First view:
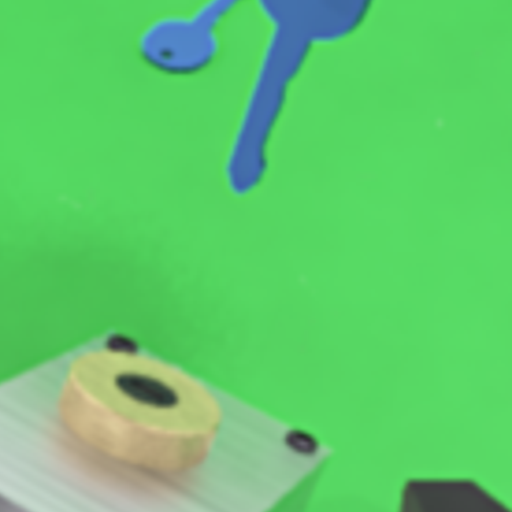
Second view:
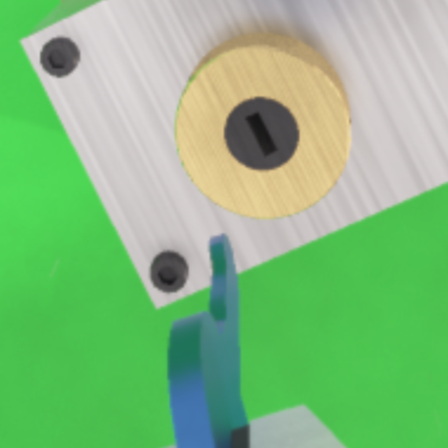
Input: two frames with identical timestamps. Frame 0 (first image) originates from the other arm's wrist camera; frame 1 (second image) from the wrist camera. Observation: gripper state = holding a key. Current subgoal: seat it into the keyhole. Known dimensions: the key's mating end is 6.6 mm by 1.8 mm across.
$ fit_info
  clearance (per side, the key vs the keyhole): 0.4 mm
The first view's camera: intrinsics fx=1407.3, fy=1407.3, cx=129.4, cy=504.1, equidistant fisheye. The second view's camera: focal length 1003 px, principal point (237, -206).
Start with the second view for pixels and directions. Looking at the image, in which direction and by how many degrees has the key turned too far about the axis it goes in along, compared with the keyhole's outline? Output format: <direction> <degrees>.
clockwise 10

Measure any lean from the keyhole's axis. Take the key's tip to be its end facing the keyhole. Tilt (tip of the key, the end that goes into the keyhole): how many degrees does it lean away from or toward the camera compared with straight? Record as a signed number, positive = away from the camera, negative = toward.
6°

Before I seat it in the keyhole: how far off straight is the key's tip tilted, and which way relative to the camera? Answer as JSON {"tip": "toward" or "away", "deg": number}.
{"tip": "away", "deg": 6}

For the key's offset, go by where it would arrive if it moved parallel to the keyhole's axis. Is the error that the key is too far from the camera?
No

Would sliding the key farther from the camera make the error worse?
No

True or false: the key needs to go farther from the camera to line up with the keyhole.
True

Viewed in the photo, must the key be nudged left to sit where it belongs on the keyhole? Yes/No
No

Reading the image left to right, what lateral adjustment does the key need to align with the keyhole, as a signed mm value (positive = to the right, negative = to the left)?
+2 mm

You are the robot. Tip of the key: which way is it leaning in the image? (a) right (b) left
b
